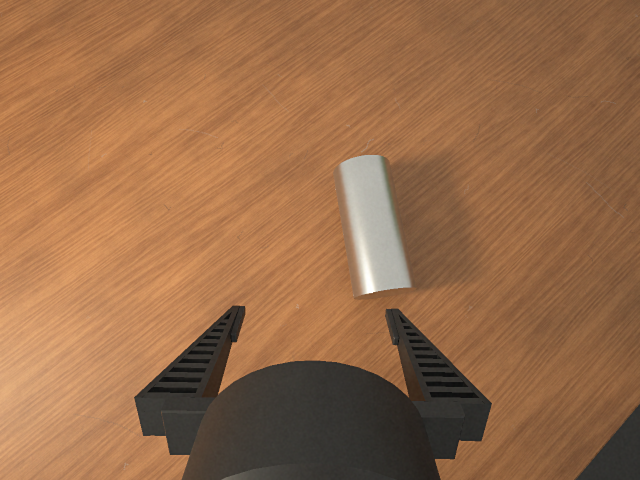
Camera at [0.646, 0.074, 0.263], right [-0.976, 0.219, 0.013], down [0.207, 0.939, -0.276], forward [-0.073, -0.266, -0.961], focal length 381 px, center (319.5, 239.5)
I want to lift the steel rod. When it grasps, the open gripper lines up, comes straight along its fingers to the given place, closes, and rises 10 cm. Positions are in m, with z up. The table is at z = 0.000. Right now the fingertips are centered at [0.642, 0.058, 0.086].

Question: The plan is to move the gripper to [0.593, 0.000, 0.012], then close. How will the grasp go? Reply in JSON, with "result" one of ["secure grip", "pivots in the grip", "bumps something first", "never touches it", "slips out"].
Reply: {"result": "secure grip"}

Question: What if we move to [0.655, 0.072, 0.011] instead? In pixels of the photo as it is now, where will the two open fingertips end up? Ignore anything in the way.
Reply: [249, 348] and [350, 350]

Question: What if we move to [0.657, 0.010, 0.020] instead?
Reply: [228, 252] and [326, 254]

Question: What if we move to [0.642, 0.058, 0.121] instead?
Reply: [229, 300] and [401, 303]

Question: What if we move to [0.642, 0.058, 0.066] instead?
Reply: [252, 313] and [378, 315]

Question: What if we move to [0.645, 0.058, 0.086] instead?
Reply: [239, 310] and [378, 313]

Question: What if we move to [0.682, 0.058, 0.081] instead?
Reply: [163, 329] and [301, 332]

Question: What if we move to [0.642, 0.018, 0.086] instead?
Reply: [231, 228] and [363, 231]

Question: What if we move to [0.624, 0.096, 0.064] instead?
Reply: [303, 382] and [432, 384]
